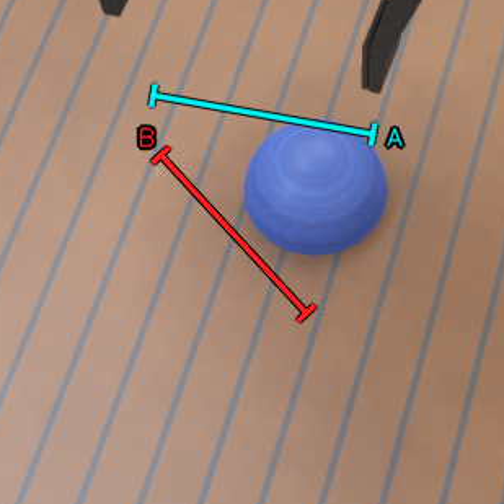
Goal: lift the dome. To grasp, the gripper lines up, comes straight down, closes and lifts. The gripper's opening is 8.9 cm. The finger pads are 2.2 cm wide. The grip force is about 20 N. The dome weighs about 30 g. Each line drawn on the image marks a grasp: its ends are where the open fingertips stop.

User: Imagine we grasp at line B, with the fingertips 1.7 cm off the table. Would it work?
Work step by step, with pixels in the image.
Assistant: Open fingertips: (160, 155) and (306, 313)
Way in: clear.
Between the pads: nothing. They close 0.7 cm to the side of it.
Answer: No.
